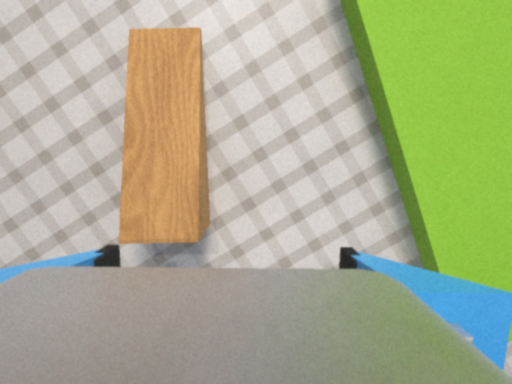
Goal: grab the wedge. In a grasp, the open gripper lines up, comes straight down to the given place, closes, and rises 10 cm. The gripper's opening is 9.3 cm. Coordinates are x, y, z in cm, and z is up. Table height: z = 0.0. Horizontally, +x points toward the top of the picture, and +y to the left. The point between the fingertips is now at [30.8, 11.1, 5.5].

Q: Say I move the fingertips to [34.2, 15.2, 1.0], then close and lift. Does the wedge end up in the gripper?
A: Yes.

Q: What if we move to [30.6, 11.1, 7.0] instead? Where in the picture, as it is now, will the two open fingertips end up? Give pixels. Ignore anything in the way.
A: [101, 284] and [350, 286]

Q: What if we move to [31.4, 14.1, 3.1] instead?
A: [84, 233] and [266, 234]

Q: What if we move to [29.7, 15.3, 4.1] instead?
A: [51, 271] and [242, 273]

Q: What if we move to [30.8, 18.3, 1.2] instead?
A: [34, 232] and [193, 234]
